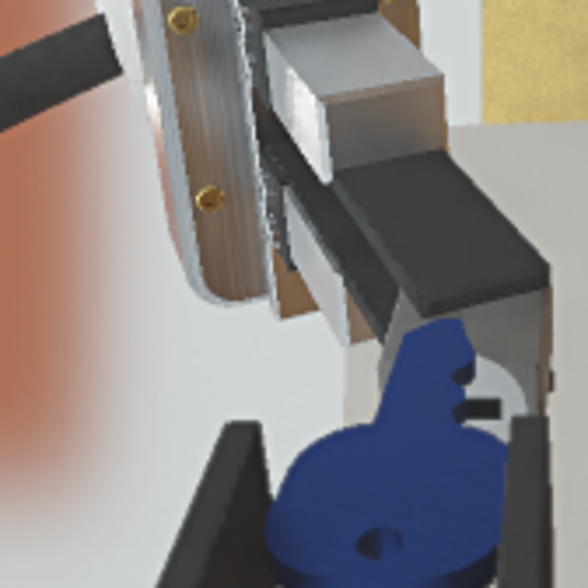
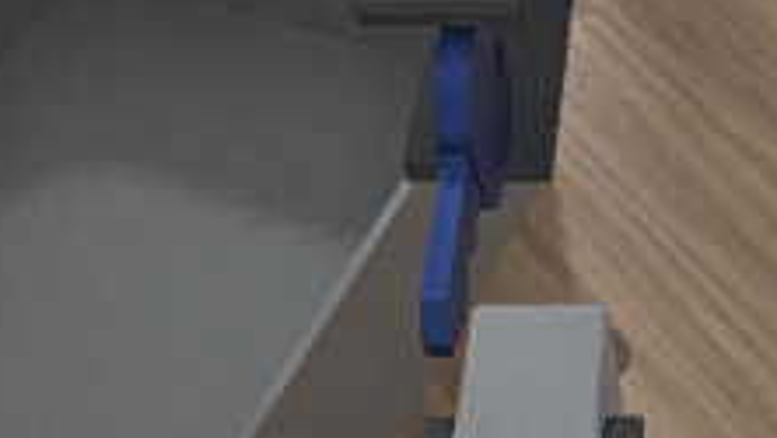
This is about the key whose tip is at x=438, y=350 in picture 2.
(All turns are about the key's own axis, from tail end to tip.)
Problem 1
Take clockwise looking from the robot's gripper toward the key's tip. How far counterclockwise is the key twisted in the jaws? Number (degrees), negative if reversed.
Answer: 0.0
